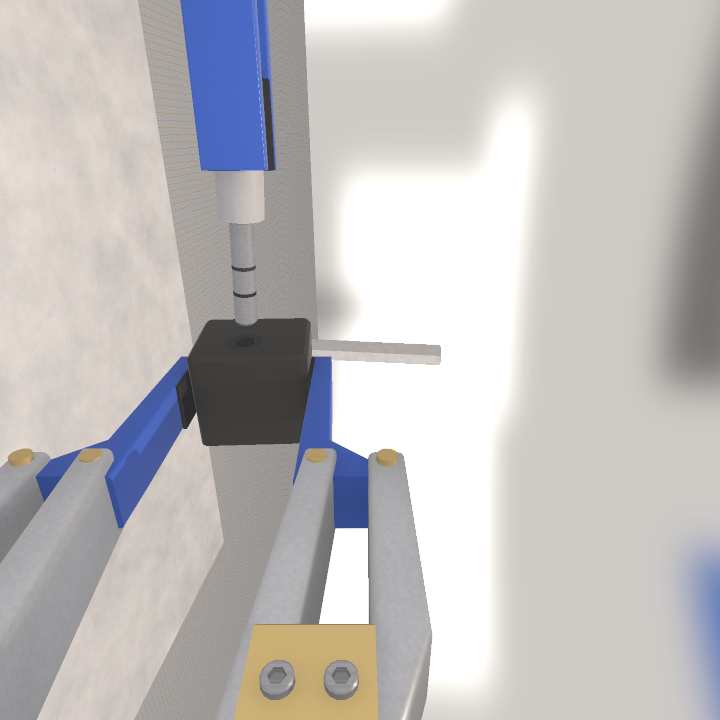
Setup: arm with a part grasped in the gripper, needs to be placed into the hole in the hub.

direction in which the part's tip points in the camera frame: [-0.07, 0.86, 0.51]
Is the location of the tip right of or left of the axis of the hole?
right
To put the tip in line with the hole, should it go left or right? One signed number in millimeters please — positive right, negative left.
-1.2
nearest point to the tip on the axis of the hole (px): (241, 315)
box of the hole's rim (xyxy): [233, 337, 255, 347]
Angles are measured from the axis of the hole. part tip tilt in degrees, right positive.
-3
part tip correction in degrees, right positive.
3
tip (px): (246, 322)
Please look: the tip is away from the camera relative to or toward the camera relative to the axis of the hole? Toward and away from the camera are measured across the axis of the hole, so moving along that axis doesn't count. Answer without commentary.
toward
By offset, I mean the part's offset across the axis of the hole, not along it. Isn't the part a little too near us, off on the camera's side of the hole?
Yes
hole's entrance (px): (244, 342)
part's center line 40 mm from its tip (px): (239, 177)
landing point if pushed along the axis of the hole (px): (249, 349)
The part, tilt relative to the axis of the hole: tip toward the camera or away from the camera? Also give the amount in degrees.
away, 2°
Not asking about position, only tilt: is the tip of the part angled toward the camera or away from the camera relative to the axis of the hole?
away
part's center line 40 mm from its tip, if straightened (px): (229, 175)
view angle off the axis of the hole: 64°
